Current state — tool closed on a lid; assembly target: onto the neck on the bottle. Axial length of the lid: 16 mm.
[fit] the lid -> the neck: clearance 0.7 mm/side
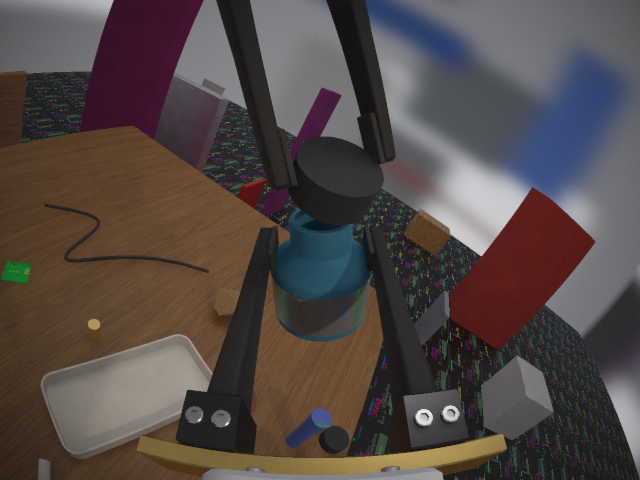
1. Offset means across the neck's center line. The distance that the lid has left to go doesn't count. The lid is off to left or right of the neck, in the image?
Right

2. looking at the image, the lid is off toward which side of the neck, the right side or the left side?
the right side

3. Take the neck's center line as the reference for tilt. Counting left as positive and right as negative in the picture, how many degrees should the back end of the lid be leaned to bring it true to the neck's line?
16°

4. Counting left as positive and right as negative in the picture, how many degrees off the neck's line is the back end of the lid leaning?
-16°

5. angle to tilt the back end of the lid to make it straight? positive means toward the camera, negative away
-20°

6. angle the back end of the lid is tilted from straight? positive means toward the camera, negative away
+20°

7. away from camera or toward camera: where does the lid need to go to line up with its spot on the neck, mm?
away from camera, 6.7 mm

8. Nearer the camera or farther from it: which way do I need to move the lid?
Farther from it.

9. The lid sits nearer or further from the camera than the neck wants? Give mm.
Nearer, 6.7 mm.
